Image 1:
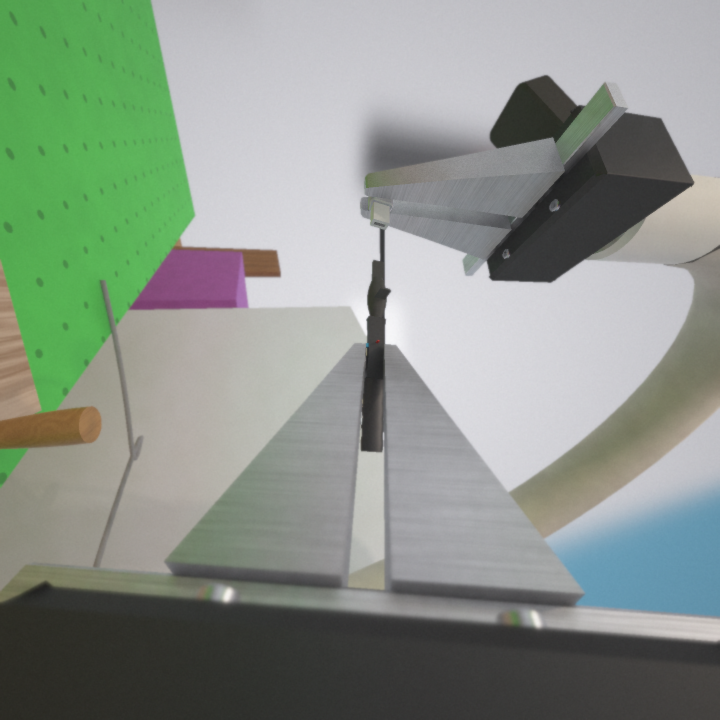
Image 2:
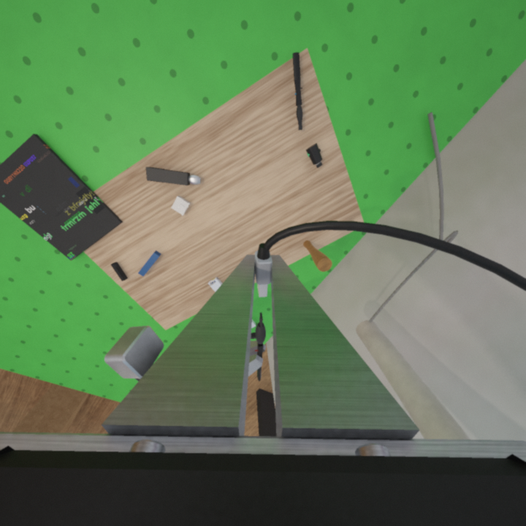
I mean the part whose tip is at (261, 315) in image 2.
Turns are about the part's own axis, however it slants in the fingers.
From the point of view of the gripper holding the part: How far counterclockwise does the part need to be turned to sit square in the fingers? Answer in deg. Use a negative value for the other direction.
19

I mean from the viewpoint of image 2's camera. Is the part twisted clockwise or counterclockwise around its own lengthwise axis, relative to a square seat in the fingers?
counterclockwise
